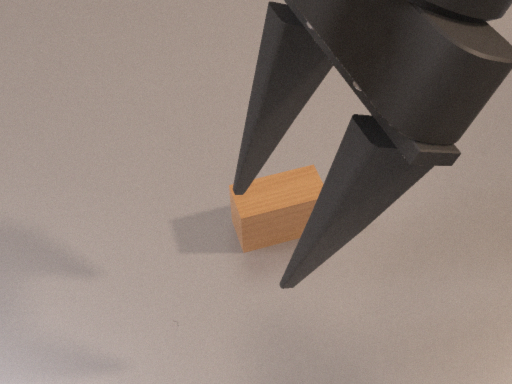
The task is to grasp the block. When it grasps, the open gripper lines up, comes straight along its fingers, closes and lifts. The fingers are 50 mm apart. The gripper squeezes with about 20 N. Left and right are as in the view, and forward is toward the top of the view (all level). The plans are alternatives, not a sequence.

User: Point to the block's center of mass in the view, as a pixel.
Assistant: [278, 208]

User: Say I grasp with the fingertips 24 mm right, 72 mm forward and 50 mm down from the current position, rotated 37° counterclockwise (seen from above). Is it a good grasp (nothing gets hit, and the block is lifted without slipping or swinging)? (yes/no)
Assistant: no

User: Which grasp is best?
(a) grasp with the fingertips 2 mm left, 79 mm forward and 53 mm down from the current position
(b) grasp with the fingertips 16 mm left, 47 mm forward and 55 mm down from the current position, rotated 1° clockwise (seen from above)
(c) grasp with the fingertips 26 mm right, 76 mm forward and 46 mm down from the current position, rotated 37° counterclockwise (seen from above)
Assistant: (b)

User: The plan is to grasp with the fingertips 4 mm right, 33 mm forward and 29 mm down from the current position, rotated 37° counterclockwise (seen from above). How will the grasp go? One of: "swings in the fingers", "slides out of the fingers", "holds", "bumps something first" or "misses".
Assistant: misses

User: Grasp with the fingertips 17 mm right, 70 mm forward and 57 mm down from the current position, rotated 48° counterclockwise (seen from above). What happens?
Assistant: It slips out as the fingers close.

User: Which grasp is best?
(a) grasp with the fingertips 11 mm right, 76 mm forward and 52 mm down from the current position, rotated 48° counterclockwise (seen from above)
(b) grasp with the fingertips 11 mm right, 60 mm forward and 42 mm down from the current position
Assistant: (b)
